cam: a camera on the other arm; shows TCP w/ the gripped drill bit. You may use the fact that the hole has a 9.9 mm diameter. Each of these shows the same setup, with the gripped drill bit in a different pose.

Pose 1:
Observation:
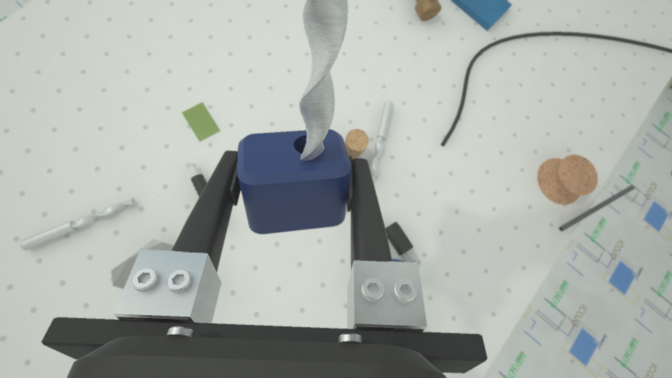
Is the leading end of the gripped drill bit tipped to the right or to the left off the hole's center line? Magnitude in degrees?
Left, 3.5 deg
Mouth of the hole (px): [309, 144]
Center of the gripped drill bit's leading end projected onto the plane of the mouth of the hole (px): [312, 154]
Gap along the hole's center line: 0.8 mm

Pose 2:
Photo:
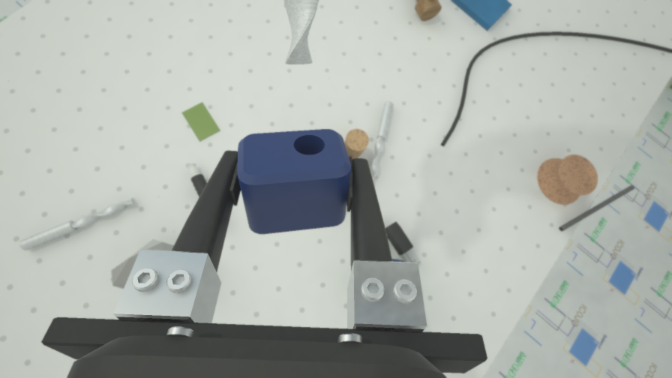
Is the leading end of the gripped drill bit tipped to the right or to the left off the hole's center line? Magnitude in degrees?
Left, 3.2 deg
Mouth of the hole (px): [309, 144]
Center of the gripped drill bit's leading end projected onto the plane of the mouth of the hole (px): [301, 137]
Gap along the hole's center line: 25.8 mm

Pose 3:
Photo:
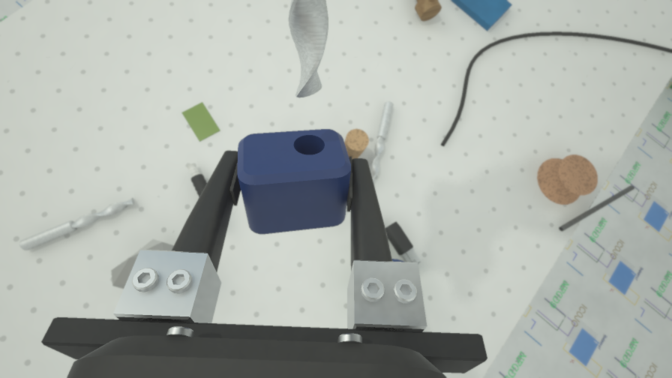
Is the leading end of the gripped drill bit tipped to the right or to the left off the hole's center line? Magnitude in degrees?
0.0 deg
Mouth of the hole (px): [309, 144]
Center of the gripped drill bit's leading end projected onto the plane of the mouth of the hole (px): [309, 144]
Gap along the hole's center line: 19.5 mm

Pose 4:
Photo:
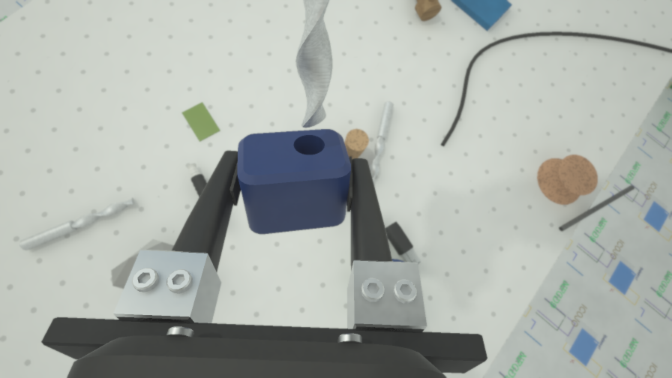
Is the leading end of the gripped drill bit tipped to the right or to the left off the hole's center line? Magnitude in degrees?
Right, 0.3 deg
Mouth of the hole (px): [309, 144]
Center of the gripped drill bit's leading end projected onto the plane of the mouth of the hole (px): [313, 144]
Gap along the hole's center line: 9.6 mm
